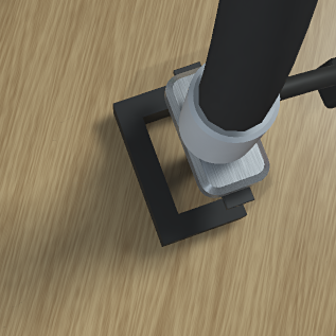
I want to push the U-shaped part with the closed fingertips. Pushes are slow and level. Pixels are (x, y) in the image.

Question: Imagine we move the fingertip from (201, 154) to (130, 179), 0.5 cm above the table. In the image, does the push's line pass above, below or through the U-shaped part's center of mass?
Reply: Through it

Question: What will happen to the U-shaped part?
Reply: It slides along with almost no turn.
